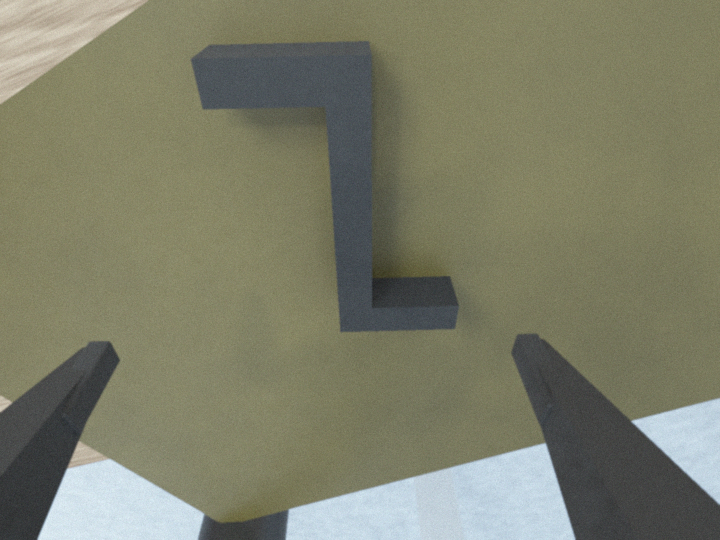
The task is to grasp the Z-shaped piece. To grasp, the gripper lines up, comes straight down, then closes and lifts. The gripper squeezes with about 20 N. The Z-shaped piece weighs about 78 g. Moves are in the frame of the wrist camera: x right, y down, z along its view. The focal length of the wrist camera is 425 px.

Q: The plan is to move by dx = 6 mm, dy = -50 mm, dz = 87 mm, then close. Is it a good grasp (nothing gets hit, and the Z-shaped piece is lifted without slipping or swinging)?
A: Yes
